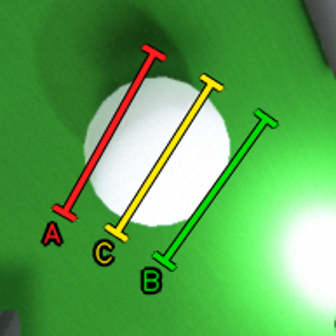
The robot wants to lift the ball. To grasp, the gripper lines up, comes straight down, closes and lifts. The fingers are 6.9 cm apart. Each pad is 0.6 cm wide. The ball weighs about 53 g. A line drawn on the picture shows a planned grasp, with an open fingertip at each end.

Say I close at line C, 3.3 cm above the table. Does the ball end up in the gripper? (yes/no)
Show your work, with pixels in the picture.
Open fingertips: (116, 233) and (211, 82)
Way in: clear.
The fingers overlap it by 2.2 cm from their tips.
Width at the pads: 5.3 cm
Once gripped, the pads press on it about 10° from head-on.
Weight: about 53 g
Center of mass: (156, 153), 0.2 cm horizontally from the middle of where it's gripped
The pads can hold that.
Answer: yes
